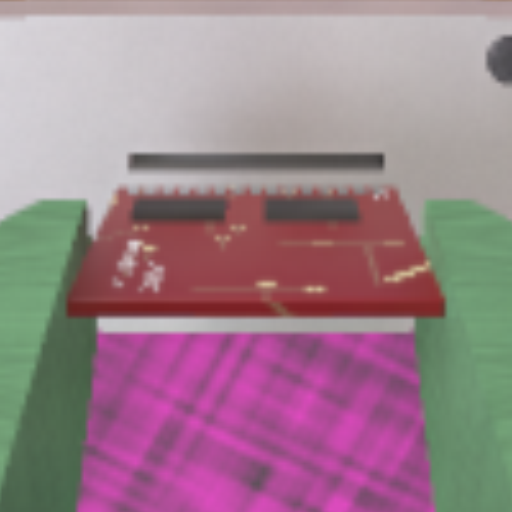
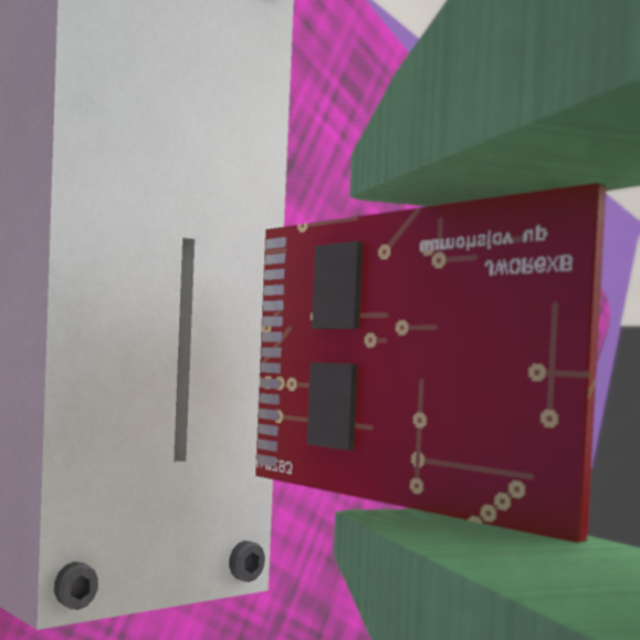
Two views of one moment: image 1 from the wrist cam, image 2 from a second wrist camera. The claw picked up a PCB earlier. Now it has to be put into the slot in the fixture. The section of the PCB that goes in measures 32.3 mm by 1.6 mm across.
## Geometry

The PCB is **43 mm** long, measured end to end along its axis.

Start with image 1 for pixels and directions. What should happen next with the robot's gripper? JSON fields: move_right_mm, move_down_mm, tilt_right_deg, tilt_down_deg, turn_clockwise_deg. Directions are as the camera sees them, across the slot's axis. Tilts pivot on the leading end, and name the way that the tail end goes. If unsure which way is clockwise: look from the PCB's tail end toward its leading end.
{"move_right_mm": 0.0, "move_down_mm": 0.1, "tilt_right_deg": 0, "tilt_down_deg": 0, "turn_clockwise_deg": 0}
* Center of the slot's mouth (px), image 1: [256, 162]
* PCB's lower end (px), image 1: [256, 192]
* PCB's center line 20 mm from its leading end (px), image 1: [256, 238]
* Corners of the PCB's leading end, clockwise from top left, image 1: [118, 185], [394, 185], [394, 199], [118, 198]
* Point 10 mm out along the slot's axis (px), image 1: [256, 180]
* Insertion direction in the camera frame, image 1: [0.00, -0.17, 0.99]
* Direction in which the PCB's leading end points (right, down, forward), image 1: [0.00, -0.17, 0.99]
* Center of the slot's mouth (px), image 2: [184, 350]
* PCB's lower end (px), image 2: [263, 353]
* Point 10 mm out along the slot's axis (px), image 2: [229, 352]
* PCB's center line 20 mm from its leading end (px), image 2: [388, 357]
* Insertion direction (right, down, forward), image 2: [-0.55, -0.05, 0.84]
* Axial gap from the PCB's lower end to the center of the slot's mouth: 1.7 cm
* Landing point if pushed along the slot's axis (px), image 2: [184, 350]
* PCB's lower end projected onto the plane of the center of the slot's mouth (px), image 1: [256, 162]
